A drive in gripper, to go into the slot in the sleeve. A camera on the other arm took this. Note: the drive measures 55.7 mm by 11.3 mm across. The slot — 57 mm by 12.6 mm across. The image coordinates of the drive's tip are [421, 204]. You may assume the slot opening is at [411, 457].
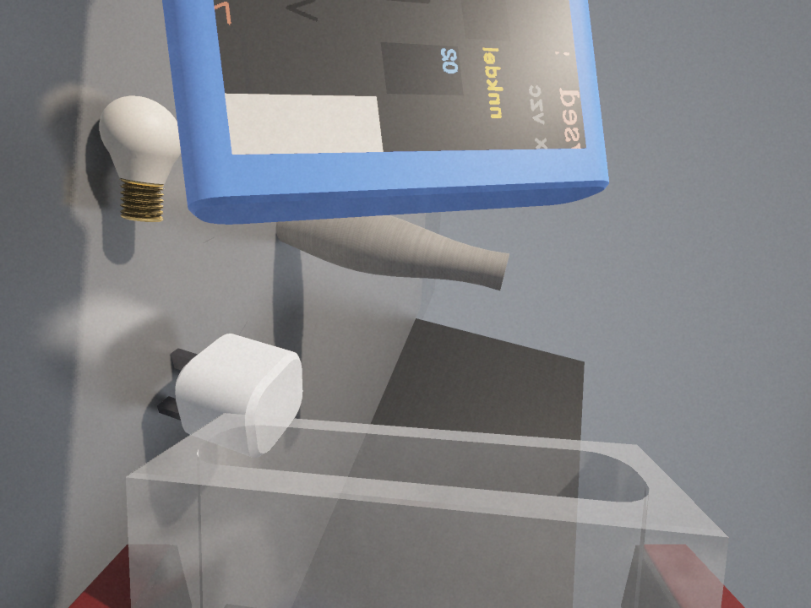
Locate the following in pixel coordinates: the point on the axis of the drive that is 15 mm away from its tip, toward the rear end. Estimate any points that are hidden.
[407, 92]

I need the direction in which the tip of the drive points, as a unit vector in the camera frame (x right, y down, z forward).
[0.12, 0.99, 0.01]

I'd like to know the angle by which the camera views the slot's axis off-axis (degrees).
64

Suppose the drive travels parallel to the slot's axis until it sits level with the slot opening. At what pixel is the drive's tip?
[413, 444]

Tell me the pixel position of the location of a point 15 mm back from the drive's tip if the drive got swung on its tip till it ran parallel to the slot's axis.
[425, 86]

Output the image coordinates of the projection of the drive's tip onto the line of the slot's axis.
[419, 200]

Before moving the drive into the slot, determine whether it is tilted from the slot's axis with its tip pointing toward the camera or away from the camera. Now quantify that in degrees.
5° toward

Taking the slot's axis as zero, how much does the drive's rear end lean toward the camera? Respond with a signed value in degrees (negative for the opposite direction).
-5

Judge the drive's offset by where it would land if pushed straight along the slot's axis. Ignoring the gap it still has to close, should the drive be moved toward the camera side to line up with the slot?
Yes

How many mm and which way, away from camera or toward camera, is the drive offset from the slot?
3.8 mm away from the camera.

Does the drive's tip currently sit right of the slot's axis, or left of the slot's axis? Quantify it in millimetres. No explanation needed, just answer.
0.2 mm right

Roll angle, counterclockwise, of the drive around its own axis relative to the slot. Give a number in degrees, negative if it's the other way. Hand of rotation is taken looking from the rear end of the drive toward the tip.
+23

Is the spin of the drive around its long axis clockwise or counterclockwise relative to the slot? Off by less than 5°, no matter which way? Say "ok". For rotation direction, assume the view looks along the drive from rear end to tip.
counterclockwise

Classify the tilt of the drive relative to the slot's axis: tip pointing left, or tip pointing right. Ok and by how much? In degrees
9° right

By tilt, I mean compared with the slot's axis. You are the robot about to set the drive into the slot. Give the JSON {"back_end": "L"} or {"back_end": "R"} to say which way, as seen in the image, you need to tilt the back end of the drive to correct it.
{"back_end": "R"}
